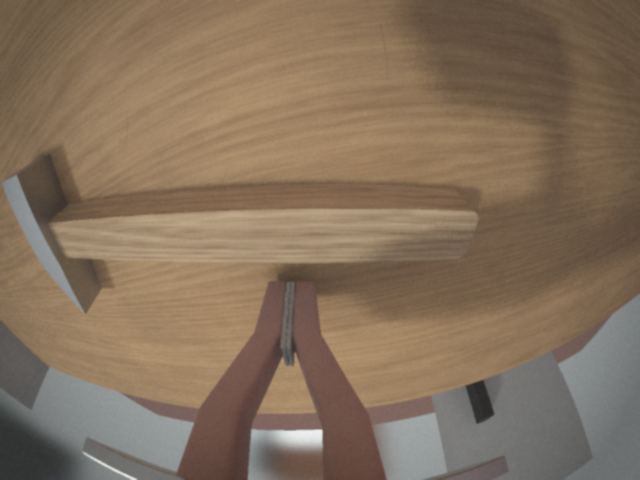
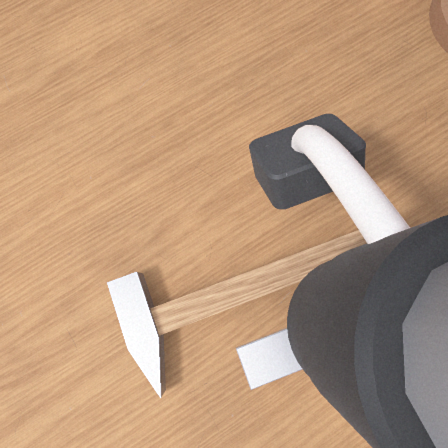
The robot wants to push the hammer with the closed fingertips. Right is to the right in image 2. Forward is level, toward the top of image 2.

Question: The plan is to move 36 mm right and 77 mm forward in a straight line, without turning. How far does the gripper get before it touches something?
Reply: About 28 mm
